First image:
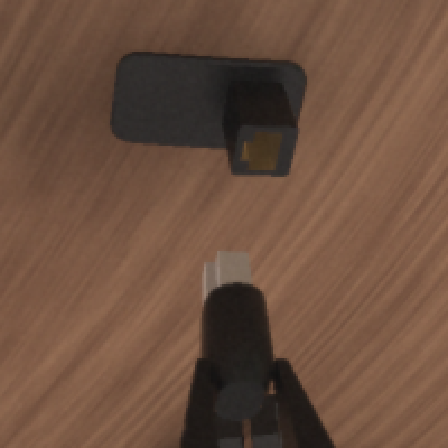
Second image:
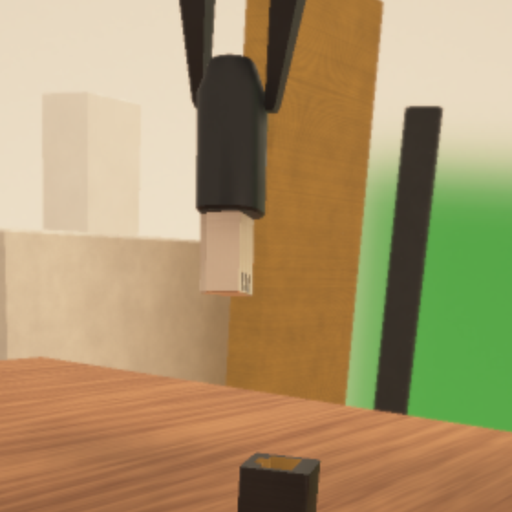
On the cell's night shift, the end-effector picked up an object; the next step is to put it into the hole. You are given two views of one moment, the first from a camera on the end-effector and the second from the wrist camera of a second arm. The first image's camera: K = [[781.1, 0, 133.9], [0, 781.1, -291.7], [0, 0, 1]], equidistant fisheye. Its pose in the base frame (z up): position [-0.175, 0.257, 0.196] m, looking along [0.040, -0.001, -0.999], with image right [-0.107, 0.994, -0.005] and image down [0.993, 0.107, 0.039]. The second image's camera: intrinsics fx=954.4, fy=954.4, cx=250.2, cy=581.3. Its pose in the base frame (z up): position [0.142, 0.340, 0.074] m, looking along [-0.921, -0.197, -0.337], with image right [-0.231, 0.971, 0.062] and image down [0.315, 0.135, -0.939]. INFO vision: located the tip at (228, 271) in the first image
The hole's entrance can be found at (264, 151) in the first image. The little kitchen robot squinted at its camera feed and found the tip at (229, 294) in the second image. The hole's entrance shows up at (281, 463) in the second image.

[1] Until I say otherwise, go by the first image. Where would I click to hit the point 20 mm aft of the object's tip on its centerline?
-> (233, 327)
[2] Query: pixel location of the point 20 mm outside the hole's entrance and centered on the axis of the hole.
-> (277, 198)
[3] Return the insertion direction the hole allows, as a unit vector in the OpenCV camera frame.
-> [0.00, -0.04, 1.00]
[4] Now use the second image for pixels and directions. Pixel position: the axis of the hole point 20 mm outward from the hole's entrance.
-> (288, 371)
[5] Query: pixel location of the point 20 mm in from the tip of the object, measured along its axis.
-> (231, 187)
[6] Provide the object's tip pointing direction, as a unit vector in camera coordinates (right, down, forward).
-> [-0.02, 0.97, 0.23]
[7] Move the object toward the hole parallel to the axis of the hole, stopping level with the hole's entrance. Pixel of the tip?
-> (220, 466)
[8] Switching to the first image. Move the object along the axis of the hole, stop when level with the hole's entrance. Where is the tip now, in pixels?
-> (215, 181)
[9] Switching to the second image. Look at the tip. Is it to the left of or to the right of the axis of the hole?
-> Left
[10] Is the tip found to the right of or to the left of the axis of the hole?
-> Left
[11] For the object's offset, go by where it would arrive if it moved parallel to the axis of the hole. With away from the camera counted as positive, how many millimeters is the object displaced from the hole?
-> -7.5 mm
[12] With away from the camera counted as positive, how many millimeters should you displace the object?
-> 7.5 mm
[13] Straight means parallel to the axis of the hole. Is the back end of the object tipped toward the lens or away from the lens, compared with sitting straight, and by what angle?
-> Away from the lens, 6°
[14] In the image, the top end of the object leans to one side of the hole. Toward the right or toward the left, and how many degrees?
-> Toward the left, 2°
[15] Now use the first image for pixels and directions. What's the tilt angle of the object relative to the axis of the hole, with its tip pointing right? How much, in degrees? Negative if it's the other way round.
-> +2
